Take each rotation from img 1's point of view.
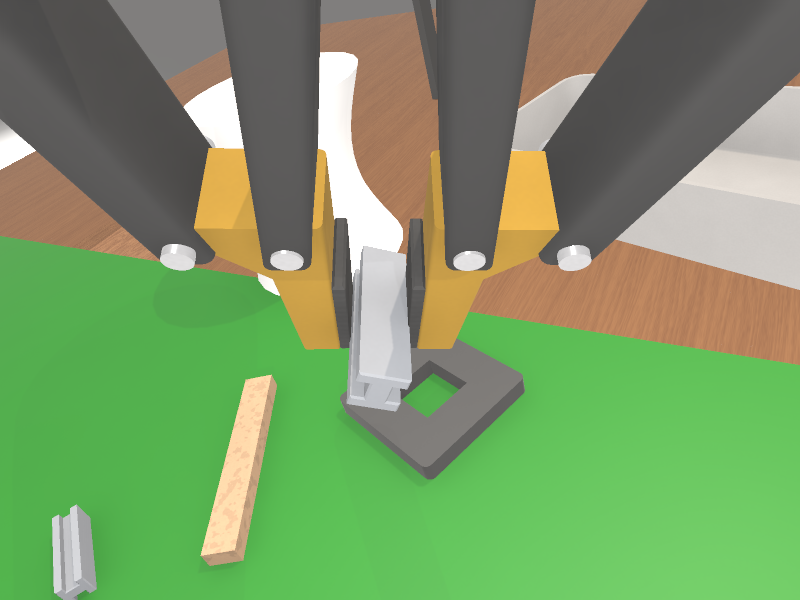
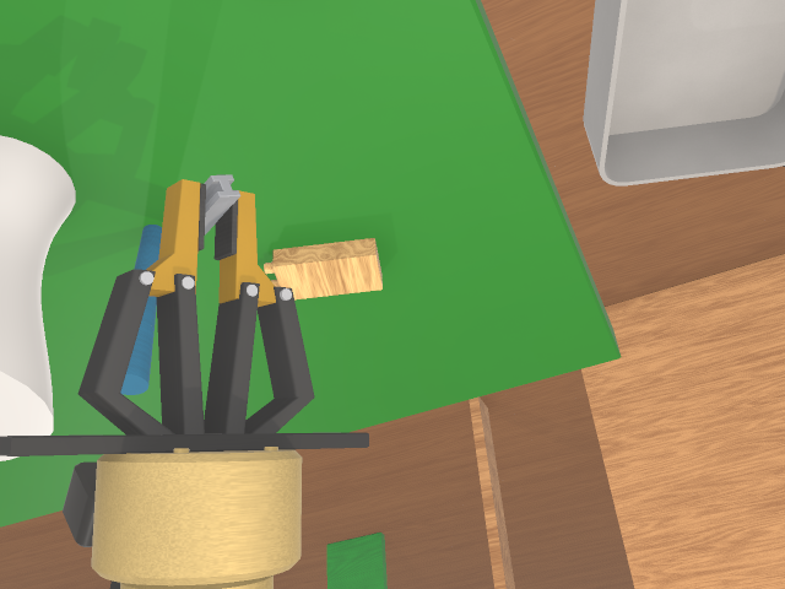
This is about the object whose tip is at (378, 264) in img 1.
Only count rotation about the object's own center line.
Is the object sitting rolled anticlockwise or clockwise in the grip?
clockwise
